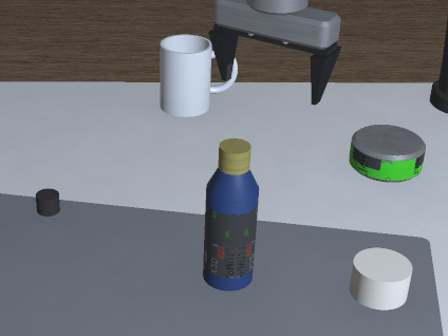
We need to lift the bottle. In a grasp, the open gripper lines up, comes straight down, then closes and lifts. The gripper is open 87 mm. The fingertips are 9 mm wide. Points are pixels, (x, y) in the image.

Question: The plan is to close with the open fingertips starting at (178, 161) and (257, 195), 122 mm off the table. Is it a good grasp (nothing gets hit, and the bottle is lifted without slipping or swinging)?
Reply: No.
